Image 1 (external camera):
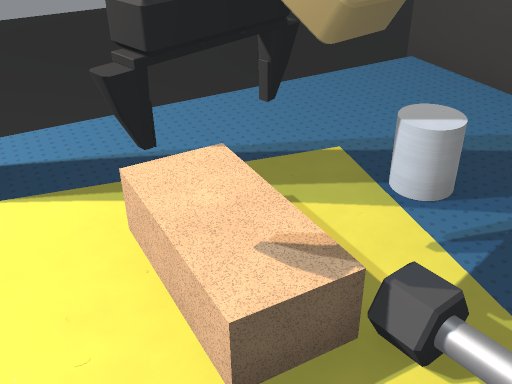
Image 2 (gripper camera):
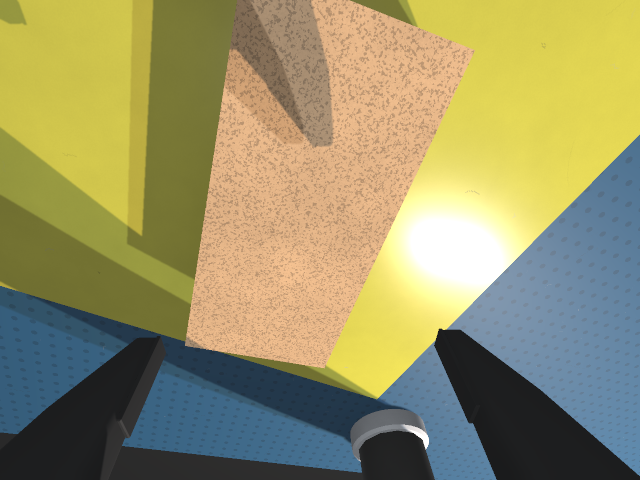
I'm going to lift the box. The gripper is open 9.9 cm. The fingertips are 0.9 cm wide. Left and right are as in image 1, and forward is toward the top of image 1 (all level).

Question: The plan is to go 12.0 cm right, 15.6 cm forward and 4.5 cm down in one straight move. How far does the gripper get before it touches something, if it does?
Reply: All the way
